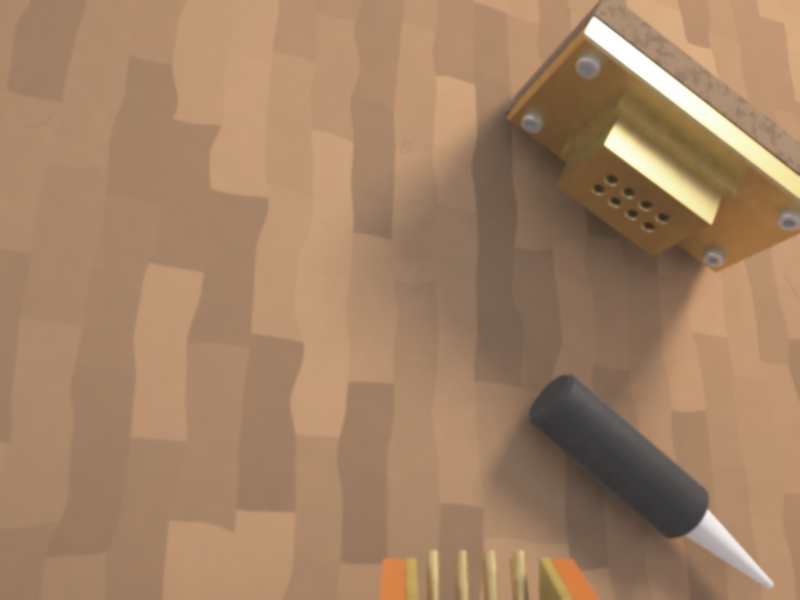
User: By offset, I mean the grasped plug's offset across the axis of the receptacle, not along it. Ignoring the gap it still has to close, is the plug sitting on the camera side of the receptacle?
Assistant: Yes
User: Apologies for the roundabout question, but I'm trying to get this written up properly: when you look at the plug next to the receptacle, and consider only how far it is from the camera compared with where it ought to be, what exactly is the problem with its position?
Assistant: It's too close to the camera
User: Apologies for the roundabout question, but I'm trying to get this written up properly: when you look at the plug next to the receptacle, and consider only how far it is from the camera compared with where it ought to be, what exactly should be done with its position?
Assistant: Move it farther from the camera
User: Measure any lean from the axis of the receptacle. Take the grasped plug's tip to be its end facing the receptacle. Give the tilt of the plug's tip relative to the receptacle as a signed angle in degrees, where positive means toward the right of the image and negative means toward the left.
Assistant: -27.1°
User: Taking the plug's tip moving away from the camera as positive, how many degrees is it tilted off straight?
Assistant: 4.1°
